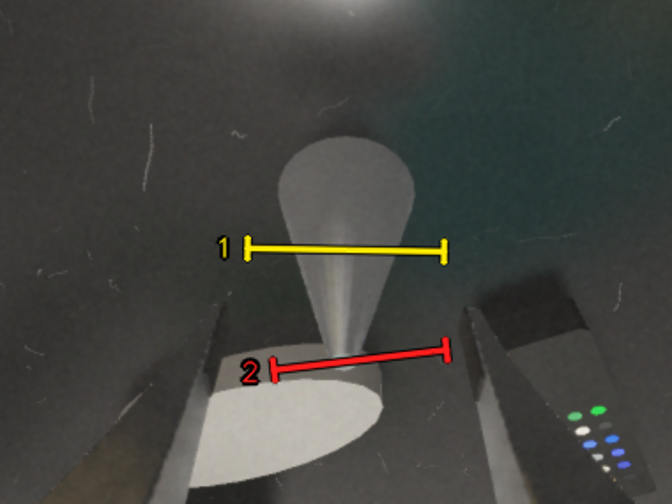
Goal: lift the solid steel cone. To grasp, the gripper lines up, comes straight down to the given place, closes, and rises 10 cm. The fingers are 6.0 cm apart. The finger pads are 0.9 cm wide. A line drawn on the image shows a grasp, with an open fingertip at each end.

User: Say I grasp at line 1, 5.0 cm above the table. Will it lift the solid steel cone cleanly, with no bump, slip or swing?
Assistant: No
